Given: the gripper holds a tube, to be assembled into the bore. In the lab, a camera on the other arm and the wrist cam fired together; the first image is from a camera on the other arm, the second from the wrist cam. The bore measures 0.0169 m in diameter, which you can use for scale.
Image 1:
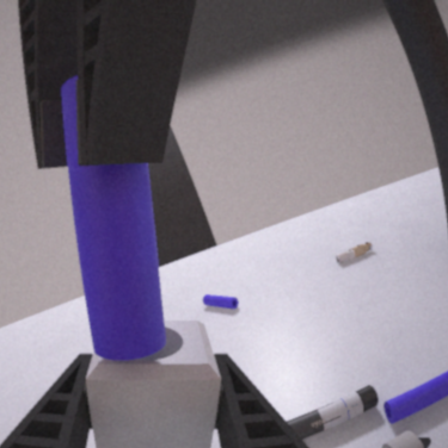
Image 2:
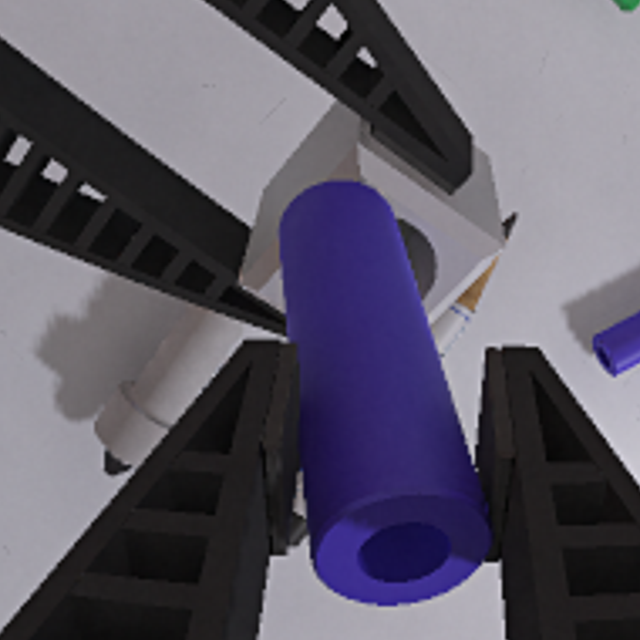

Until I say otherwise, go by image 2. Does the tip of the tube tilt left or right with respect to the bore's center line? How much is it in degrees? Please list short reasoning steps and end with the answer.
Tip at x=337, y=232
50 mm back along its center line: x=399, y=531
If it were straight, that would be at x=303, y=537
The difference has a component of 95.7 px right
At about 12.15 px/mm, that's 95.7 / 12.15 = 7.9 mm
Its rear end leans asin(7.9 / 50) = 9° that way, so its tip points left
So: Left, 9 degrees
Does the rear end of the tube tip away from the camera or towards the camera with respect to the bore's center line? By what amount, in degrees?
Towards, 1 degree
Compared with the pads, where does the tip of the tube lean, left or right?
Left
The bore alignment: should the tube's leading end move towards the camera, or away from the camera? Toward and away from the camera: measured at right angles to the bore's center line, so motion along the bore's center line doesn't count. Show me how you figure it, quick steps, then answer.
Image 2: tip at x=337, y=232, bore at x=374, y=267
Image 1: tip at x=129, y=344, bore at x=146, y=340
Let g be the gap along the axis, d the offset away from image 2's camera, and s the offset to the right in image 2
s ≈ -5.0 mm
In image 2 it looks -4.2 mm out along the axis: 0.54 g + 0.84 d + 0.03 s = -4.2
In image 1 it looks -0.7 mm out along the axis: 0.87 g + 0.26 d + 0.42 s = -0.7
Solving: g = 3.8 mm, d = -7.2 mm
So: Away
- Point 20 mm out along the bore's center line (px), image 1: x=146, y=257
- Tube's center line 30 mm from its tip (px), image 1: x=111, y=195
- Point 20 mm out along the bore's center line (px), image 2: x=369, y=360
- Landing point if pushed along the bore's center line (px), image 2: x=339, y=217
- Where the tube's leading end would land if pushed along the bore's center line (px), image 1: x=130, y=359
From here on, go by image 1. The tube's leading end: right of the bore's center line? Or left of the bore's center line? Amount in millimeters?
Left, 3.8 mm
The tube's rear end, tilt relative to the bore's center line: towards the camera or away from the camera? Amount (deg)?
Away, 7 degrees
